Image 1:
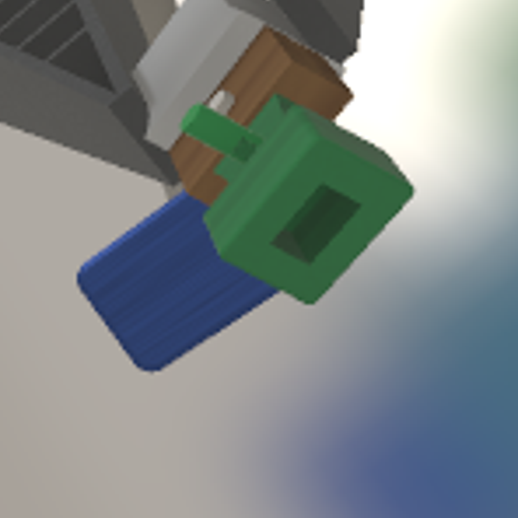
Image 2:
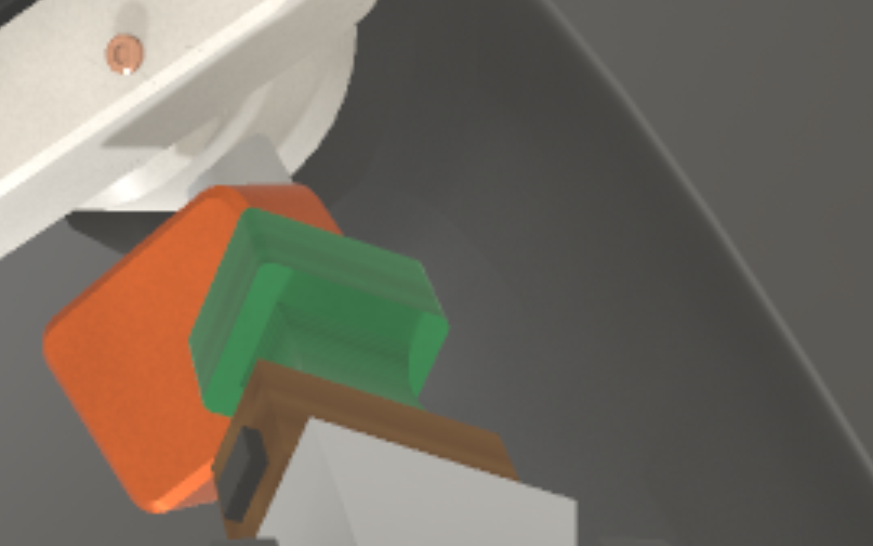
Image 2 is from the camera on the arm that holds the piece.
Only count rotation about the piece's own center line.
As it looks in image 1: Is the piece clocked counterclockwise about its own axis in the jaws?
Yes
